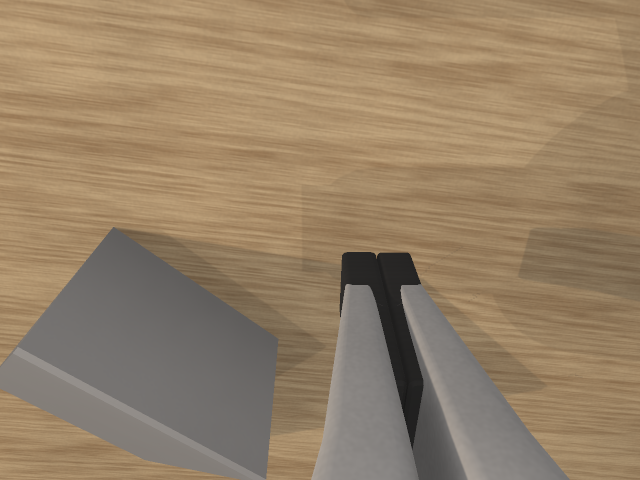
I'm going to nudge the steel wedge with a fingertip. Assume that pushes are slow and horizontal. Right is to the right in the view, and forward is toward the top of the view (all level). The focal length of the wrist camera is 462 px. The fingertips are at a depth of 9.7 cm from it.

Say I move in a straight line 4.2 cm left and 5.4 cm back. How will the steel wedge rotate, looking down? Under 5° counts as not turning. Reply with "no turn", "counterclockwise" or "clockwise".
clockwise

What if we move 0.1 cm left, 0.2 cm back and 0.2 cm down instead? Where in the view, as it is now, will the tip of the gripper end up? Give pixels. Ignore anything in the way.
[367, 284]
